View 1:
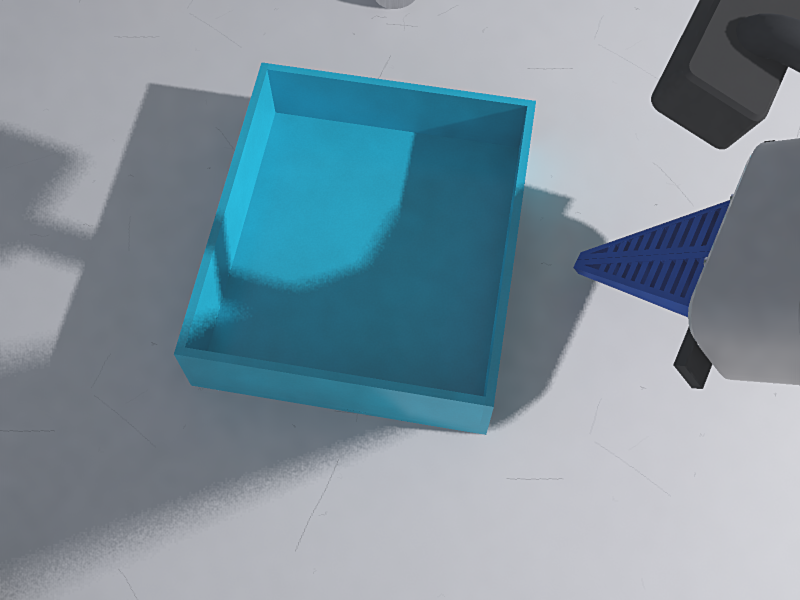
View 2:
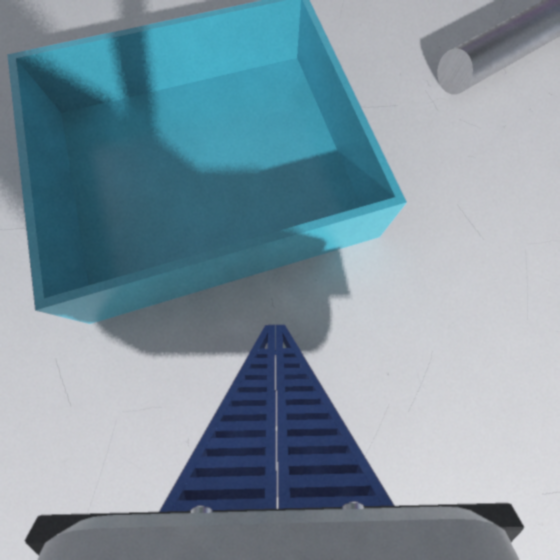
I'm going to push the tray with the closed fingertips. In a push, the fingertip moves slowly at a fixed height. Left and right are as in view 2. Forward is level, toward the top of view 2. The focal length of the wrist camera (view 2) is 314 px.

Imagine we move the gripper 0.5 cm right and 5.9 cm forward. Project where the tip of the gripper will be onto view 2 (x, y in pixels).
(285, 218)

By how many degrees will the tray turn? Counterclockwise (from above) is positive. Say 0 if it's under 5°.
10
